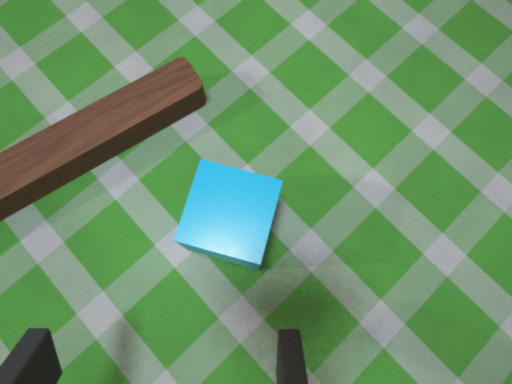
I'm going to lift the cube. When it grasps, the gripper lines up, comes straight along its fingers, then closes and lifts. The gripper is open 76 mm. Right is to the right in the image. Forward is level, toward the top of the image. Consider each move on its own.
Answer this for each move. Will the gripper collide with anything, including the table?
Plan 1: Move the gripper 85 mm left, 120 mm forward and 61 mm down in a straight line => Yes.
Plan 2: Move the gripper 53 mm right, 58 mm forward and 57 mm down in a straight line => Yes.
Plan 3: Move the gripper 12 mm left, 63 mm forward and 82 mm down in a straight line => Yes.
